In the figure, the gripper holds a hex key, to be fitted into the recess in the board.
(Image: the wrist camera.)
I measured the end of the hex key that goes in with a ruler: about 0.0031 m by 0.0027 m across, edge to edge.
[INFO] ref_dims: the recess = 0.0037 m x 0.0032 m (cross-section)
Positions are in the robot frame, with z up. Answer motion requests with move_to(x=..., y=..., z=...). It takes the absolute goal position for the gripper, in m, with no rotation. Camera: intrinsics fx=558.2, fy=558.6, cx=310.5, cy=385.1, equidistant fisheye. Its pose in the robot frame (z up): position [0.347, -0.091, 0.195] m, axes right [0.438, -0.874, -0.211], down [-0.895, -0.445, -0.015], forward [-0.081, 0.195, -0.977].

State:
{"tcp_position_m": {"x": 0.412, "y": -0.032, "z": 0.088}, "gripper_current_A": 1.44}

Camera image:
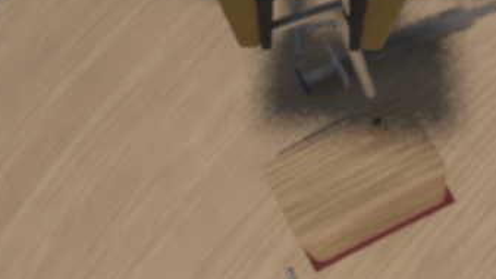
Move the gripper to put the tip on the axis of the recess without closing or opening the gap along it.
move_to(x=0.412, y=-0.032, z=0.088)

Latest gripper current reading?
1.44 A

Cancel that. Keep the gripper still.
move_to(x=0.412, y=-0.032, z=0.088)
